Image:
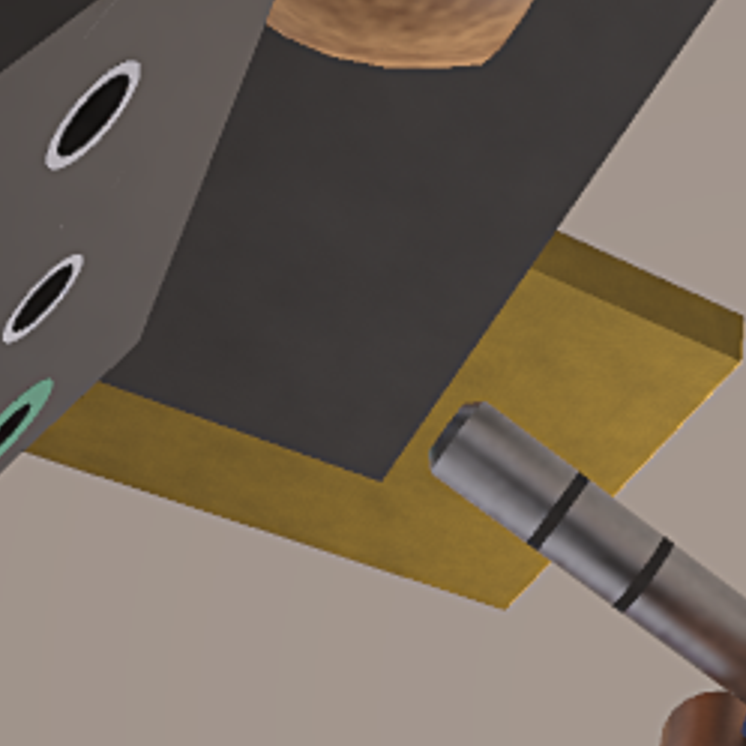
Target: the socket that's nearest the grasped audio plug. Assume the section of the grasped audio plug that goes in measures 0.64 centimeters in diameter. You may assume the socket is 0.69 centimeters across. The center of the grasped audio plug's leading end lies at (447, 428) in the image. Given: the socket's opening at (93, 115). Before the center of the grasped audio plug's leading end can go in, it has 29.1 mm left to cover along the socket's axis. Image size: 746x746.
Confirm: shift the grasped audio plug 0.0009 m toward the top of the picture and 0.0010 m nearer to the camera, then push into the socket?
Not yet. Swing the grasped audio plug's rear end 3 deg toward the bottom of the picture and 4 deg further from the camera, pivoting on its leading end. Then make that move, and slide it straight in.
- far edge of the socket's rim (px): (104, 125)
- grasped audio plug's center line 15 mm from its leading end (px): (620, 557)
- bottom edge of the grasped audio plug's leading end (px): (428, 454)
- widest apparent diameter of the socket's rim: 106 px
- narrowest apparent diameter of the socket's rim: 32 px
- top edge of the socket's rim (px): (127, 74)
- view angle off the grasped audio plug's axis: 86 deg
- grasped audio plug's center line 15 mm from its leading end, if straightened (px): (611, 566)
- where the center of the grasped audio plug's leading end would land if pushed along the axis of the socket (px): (88, 128)
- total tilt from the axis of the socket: 5 deg
